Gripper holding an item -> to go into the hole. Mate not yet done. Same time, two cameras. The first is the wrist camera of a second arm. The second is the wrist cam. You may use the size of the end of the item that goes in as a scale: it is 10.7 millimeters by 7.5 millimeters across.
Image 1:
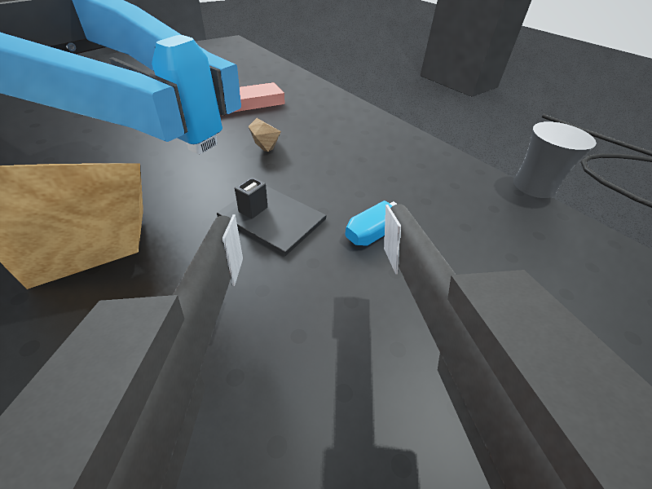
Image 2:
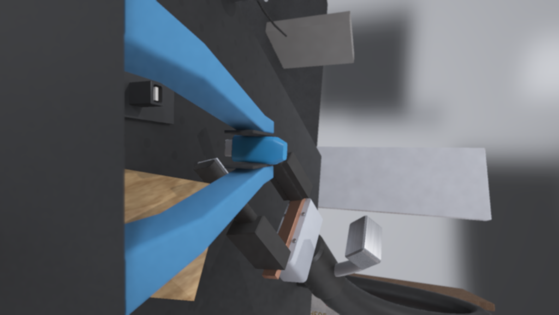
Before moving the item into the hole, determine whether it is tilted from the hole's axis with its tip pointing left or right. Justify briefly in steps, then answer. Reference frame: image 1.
Tip at [203, 146]
30 mm back along its center line: [183, 70]
If it were straight, that would be at [186, 69]
The difference has a component of 3.1 px left
At about 3.0 px/mm, that's 3.1 / 3.0 = 1.0 mm
Its back end leans asin(1.0 / 30) = 2° that way, so its tip points right
Answer: Right
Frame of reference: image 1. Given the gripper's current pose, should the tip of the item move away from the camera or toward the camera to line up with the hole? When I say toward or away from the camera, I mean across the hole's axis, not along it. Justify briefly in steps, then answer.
Image 1: tip at [203, 146], hole at [250, 185]
Image 2: tip at [227, 147], hole at [157, 93]
Let g be the gap along the axis, d the offset away from image 1's camera, and s the offset to the right in image 1
s ≈ -18.6 mm
In image 1 it looks 17.4 mm out along the axis: 0.82 g + 0.57 d + 0.03 s = 17.4
In image 2 it looks 36.8 mm out along the axis: 0.76 g - 0.4 d + 0.52 s = 36.8
Solving: g = 44.2 mm, d = -32.1 mm
Answer: Away
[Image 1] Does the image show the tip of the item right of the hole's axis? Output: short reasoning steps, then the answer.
Tip at [203, 146], hole at [250, 185]
Gap along the axis ≈ 44.6 mm
Pushed straight in, it lands at [221, 226]
Its miss has a component of 35.3 px left
Scale that way ≈ 1.89 px/mm
Offset = 35.3 / 1.89 = 18.7 mm
Answer: No
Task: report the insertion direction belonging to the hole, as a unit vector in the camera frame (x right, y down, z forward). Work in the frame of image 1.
[-0.04, 0.71, 0.70]
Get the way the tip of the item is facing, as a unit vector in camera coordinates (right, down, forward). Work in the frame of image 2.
[-0.95, -0.07, 0.31]
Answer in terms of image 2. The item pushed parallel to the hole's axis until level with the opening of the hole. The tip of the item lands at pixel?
[171, 147]
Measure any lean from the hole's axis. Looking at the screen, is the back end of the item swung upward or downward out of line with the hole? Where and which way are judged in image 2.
downward
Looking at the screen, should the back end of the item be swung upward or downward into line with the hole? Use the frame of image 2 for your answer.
upward
